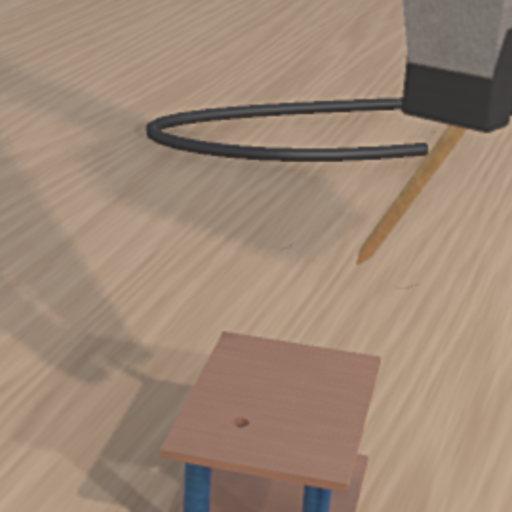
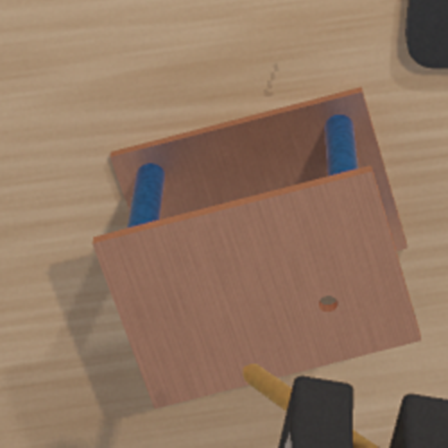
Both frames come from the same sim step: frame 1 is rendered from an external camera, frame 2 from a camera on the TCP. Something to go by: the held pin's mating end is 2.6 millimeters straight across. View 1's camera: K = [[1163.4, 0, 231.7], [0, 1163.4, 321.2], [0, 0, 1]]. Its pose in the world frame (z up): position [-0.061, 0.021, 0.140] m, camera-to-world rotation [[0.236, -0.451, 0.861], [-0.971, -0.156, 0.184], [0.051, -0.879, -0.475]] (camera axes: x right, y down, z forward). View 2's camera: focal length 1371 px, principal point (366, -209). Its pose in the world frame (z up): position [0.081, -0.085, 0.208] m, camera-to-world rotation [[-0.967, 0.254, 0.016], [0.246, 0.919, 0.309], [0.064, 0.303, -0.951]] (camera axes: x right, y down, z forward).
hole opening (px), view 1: (240, 422)
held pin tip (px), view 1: (357, 264)
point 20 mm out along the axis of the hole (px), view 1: (247, 324)
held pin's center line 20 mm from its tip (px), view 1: (407, 196)
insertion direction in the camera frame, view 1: [-0.05, 0.88, 0.47]
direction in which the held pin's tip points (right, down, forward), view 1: [-0.31, 0.49, 0.81]
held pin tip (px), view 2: (244, 368)
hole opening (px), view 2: (328, 303)
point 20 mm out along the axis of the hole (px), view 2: (333, 395)
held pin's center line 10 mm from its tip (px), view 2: (266, 383)
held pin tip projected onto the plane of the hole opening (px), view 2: (248, 230)
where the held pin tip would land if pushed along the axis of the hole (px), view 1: (340, 414)

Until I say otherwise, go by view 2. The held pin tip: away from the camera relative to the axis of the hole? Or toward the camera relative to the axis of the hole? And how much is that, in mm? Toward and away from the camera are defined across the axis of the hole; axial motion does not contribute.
14 mm toward

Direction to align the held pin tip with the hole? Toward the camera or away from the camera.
away

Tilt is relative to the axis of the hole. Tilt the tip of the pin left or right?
Right

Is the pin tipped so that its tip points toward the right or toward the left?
Its tip points toward the left.

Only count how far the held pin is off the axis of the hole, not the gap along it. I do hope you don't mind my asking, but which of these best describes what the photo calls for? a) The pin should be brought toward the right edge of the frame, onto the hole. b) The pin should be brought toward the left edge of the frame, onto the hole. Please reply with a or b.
a

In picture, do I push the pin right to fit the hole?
Yes

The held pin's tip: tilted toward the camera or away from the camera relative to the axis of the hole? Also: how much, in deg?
29 degrees away

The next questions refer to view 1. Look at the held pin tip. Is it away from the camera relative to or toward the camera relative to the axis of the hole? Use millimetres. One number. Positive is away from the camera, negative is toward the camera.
+6

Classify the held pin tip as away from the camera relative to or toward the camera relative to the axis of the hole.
away
